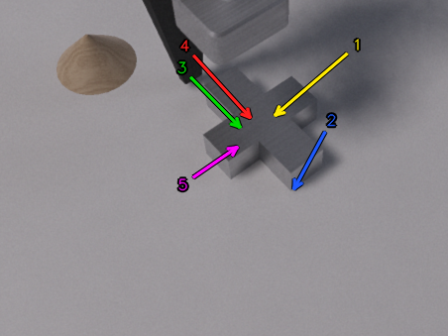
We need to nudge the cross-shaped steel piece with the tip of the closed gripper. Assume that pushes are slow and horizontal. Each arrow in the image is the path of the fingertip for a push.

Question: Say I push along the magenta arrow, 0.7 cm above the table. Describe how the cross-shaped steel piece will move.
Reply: It slides along with almost no turn.
